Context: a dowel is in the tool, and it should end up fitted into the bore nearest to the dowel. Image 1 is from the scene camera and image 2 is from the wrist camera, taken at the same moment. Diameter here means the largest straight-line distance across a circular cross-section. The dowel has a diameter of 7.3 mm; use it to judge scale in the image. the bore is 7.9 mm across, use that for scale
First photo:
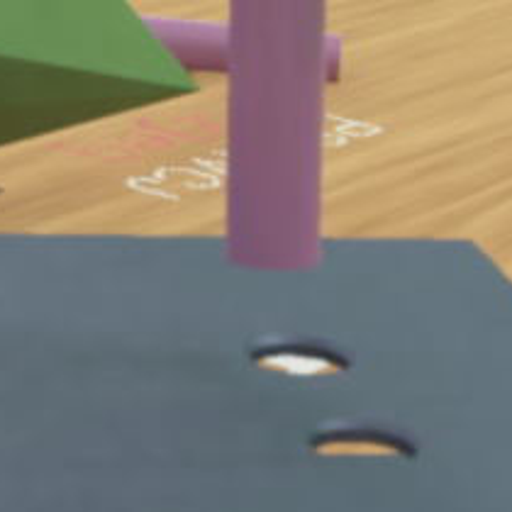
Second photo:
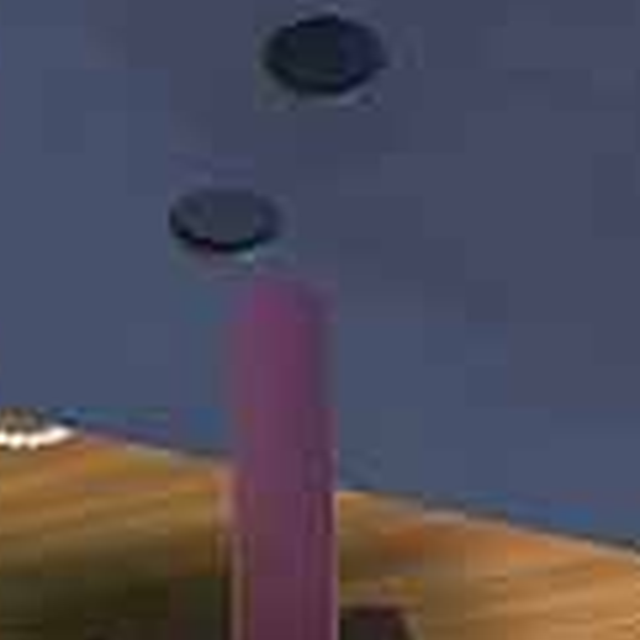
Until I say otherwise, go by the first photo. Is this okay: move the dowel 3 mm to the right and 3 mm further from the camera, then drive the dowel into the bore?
Not yet. Tilt the dowel's rear end 3° to the right and 4° nearer to the camera, pivoting on its tip. Then make that move, and push it straight in.
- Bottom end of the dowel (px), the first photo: (272, 259)
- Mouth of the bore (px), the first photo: (299, 353)
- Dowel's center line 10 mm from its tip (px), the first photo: (275, 129)
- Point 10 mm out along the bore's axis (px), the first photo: (310, 231)
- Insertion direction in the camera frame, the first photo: [-0.12, 0.92, 0.38]
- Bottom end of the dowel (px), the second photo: (281, 309)
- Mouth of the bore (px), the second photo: (224, 226)
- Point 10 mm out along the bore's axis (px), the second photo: (224, 333)
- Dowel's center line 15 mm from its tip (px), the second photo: (282, 490)
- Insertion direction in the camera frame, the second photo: [-0.01, -0.90, 0.44]
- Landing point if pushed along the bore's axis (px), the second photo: (280, 217)
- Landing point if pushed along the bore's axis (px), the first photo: (264, 364)
